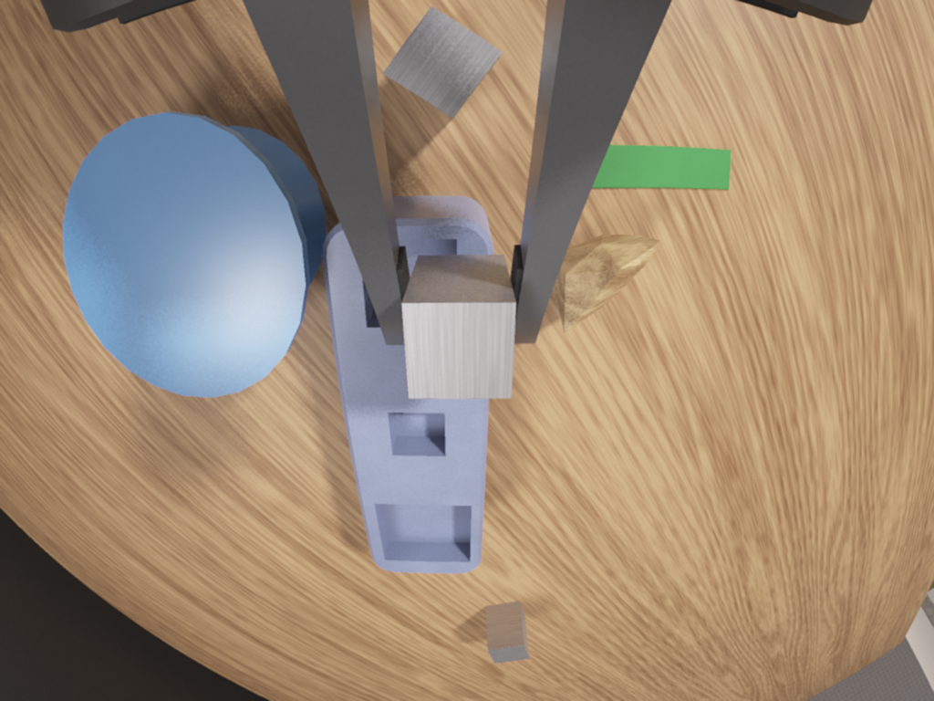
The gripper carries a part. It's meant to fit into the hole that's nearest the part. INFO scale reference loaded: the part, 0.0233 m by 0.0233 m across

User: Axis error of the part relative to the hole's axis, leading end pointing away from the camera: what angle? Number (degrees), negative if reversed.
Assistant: 1
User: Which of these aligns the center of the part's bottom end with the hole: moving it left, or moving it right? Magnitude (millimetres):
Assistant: Left, 15.1 mm
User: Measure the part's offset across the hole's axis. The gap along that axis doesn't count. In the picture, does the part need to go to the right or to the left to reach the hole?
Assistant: It needs to go to the left.
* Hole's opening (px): (409, 285)
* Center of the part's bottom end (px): (461, 294)
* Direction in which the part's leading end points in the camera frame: [0.00, -0.47, 0.88]
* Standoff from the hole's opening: 6.8 mm
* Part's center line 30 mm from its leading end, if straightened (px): (461, 345)
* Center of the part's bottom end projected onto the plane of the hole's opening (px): (461, 286)
